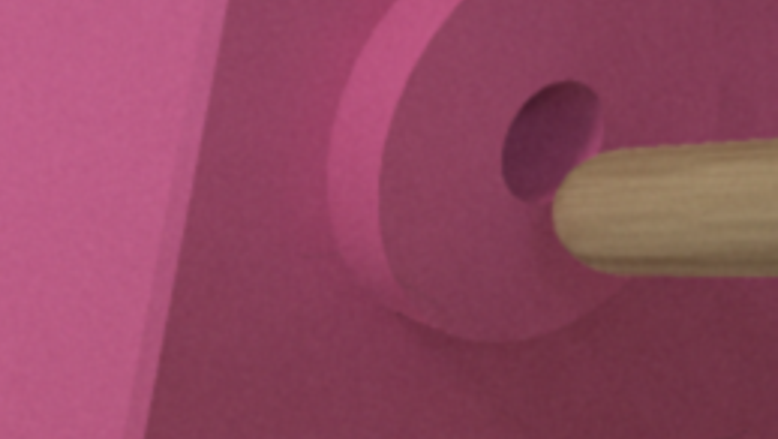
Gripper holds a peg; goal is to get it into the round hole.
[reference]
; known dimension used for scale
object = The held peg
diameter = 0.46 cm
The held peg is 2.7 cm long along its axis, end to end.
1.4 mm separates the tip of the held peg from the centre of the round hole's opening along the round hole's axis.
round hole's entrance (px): (552, 142)
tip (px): (571, 213)
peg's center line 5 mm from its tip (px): (701, 209)
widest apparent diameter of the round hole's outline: 133 px
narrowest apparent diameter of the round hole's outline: 91 px
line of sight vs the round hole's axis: 51 degrees
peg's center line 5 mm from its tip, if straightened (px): (697, 253)
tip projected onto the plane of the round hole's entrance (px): (539, 203)
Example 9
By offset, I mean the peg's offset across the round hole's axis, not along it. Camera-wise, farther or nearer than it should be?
Farther
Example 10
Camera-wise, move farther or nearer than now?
Nearer
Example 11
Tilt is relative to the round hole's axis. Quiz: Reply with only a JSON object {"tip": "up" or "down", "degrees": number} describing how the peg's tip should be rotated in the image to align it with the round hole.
{"tip": "up", "degrees": 17}
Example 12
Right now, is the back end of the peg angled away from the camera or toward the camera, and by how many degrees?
Toward the camera, 5 degrees
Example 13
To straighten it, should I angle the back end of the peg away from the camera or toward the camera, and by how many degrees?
Away from the camera, 5 degrees
